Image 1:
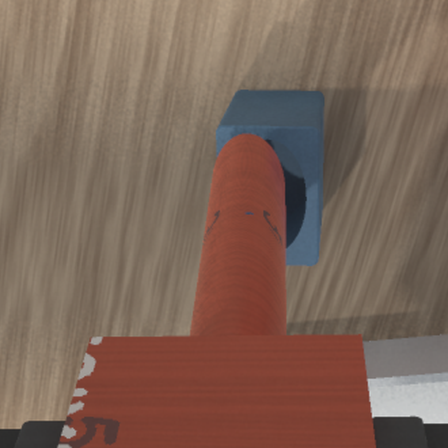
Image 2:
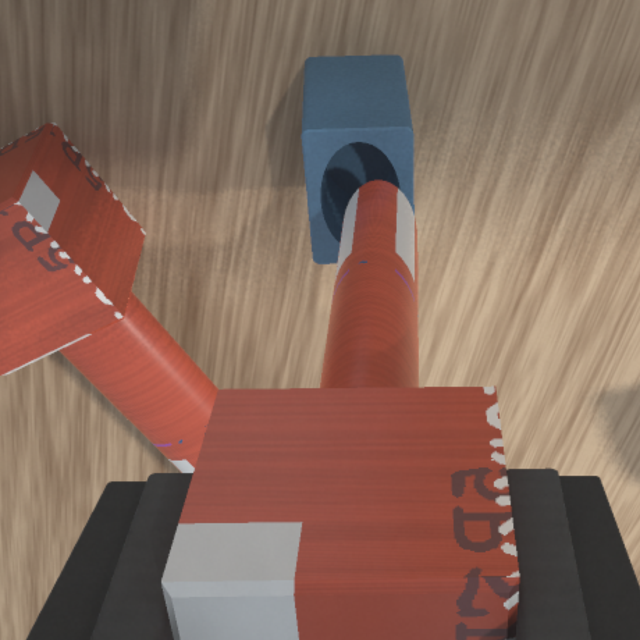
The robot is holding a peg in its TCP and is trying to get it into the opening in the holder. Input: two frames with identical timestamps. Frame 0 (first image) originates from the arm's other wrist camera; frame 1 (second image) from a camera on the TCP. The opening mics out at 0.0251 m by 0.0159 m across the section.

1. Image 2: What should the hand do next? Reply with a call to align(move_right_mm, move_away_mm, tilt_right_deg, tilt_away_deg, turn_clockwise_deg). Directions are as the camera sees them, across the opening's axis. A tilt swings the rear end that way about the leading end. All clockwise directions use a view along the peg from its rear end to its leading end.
align(-3.3, -4.3, 4, 7, 0)
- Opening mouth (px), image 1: (268, 198)
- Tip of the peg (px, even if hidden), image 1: (248, 188)
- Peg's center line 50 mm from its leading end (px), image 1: (239, 324)
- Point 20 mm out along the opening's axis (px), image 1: (260, 231)
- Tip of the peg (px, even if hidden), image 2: (380, 236)
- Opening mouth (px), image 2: (361, 199)
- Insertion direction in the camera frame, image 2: [-0.09, -0.66, 0.74]
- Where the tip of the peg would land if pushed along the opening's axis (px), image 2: (378, 217)
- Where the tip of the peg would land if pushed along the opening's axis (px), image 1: (252, 178)
